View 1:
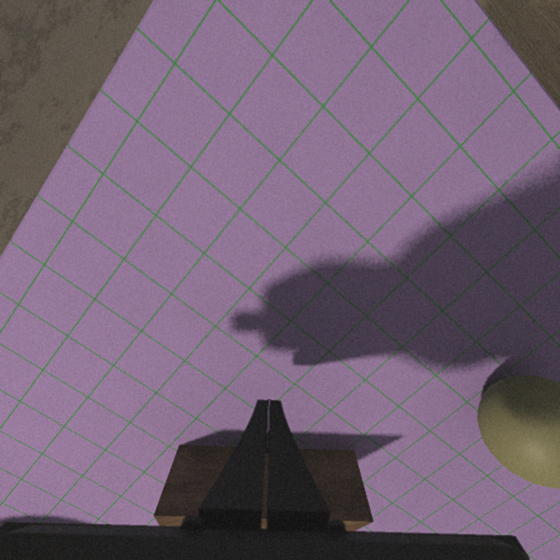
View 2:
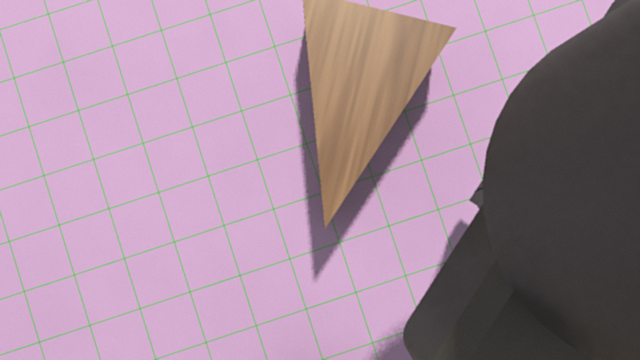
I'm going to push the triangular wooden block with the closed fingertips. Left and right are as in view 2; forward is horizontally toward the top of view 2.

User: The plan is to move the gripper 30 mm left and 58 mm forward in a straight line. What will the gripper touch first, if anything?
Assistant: The triangular wooden block
